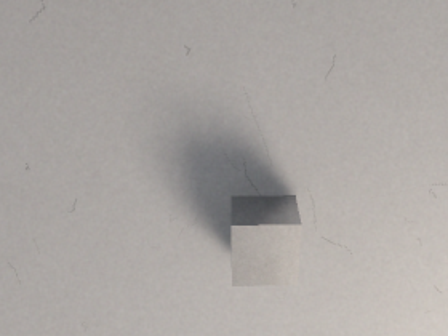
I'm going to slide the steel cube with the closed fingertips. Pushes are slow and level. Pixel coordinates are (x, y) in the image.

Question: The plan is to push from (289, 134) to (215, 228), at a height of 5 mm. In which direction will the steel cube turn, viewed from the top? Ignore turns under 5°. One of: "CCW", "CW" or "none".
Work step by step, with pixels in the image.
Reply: In the image, it goes mostly down.
The center of mass is at (263, 240). Projected to the push's height, it's at (263, 231).
The push's line passes left of the center of mass.
Pushing down, left of the center of mass, turns it counterclockwise.
Answer: CCW
